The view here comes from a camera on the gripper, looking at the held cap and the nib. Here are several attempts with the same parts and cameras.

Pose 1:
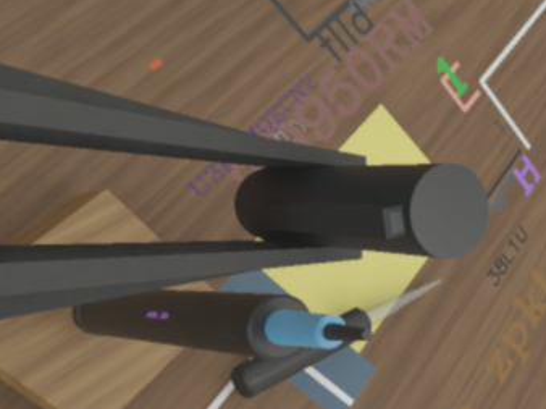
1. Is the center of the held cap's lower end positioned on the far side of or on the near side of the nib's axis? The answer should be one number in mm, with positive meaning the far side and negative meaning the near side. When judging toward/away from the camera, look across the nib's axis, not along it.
-20
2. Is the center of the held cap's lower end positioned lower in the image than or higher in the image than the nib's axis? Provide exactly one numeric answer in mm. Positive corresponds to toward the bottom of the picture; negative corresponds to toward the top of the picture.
-21
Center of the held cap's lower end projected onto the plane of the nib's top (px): [258, 205]

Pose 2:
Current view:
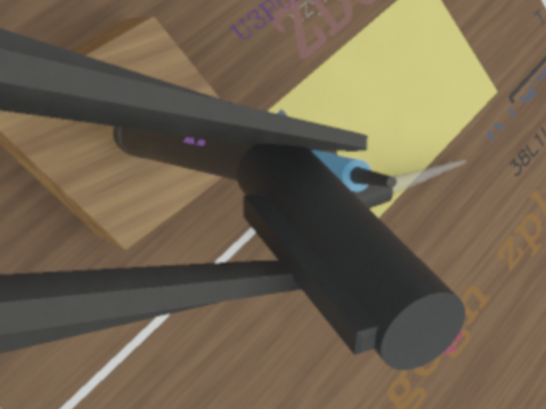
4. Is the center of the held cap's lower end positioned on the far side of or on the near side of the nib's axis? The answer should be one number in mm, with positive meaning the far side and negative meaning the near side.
-23
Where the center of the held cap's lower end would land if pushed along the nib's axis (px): [260, 165]

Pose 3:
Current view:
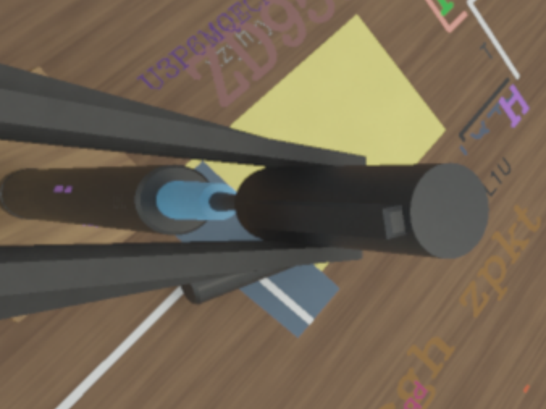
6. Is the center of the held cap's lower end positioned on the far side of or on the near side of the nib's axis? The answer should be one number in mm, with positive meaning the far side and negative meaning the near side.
0
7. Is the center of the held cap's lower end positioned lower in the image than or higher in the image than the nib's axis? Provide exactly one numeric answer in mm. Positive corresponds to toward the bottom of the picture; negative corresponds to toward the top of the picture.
0
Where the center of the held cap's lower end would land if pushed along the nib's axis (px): [251, 203]

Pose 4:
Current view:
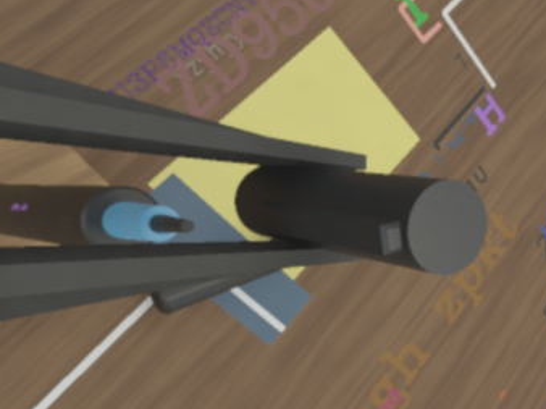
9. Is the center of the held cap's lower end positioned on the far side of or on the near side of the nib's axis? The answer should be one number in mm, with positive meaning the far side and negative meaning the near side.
4
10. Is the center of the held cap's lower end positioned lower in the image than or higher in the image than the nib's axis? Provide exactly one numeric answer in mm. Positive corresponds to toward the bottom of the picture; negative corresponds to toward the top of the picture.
-5
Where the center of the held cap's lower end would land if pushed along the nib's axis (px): [216, 198]

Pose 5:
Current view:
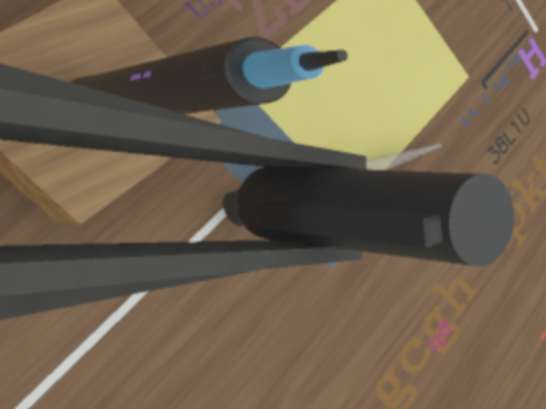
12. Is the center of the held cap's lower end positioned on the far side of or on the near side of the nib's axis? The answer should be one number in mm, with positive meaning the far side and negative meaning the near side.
-18
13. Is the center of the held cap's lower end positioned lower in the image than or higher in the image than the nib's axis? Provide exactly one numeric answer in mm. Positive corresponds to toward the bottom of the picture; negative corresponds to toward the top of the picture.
22
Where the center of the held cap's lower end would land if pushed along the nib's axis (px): [254, 201]

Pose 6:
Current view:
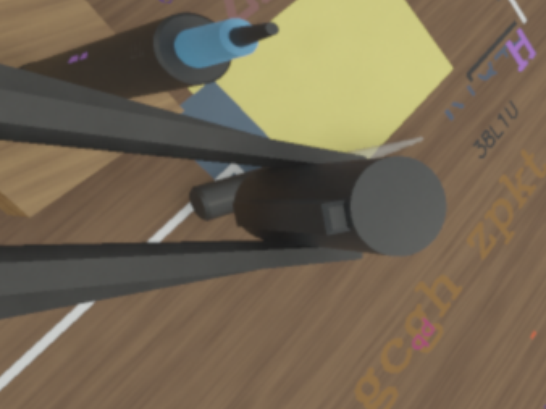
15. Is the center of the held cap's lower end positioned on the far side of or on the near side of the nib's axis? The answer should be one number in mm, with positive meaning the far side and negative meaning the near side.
-7
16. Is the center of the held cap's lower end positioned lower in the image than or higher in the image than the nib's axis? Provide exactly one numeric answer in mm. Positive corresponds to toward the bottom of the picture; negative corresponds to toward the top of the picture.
26
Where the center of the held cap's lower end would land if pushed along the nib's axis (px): [264, 204]

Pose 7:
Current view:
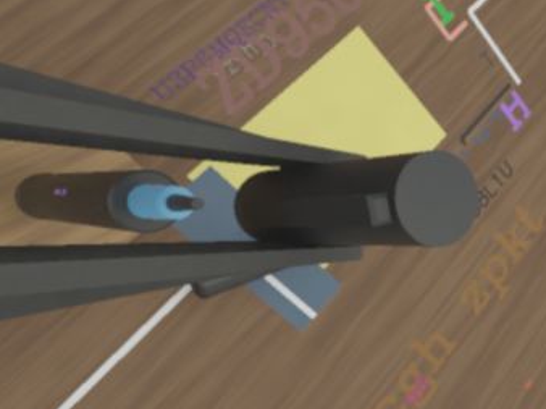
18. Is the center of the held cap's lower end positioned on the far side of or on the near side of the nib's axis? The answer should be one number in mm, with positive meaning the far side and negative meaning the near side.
1
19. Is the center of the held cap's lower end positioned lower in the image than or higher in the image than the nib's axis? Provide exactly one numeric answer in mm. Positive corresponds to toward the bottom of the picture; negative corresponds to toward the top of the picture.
0
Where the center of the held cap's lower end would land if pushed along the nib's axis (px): [207, 203]

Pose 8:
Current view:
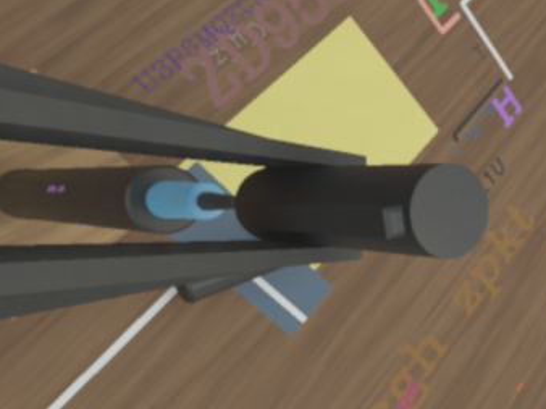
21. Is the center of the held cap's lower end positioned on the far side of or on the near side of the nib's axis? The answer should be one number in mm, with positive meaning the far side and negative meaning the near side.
0
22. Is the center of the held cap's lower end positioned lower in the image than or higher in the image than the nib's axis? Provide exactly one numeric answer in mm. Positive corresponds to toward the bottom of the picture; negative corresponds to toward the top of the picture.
0
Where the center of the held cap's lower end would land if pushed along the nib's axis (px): [237, 202]
